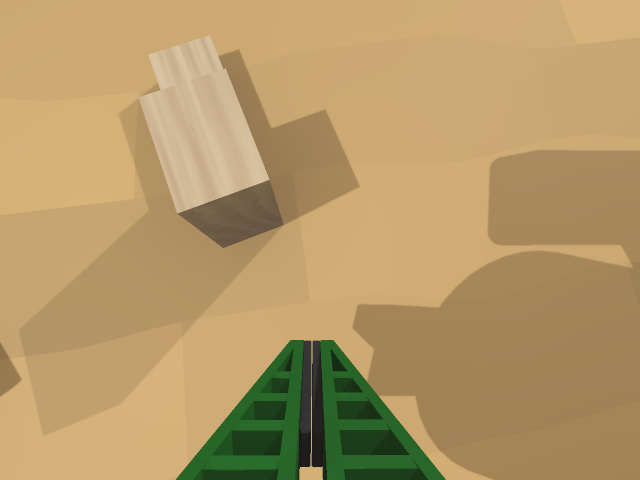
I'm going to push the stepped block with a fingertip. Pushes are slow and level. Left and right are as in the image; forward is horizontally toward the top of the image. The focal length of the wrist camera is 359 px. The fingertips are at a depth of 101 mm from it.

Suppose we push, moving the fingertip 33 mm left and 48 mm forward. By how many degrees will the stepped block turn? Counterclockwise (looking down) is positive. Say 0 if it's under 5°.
-11

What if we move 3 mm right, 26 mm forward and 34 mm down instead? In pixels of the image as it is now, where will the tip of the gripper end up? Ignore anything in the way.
[319, 275]

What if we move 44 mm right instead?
[468, 353]

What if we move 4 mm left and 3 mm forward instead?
[298, 343]
